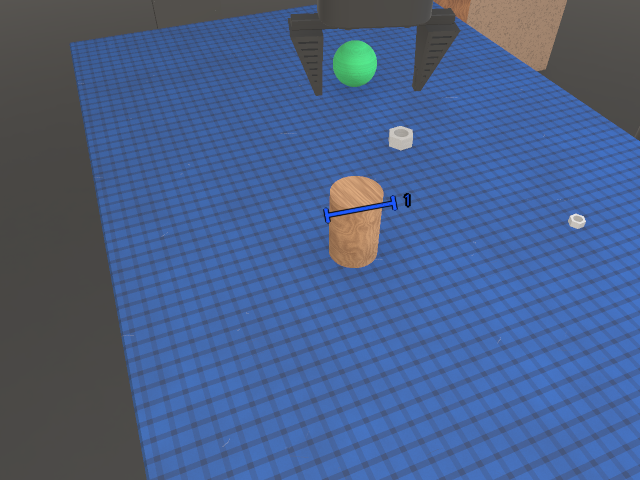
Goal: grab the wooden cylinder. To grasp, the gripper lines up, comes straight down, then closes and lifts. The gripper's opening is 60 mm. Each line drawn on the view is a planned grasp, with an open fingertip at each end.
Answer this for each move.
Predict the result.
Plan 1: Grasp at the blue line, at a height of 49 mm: It's held firmly, and lifts cleanly.
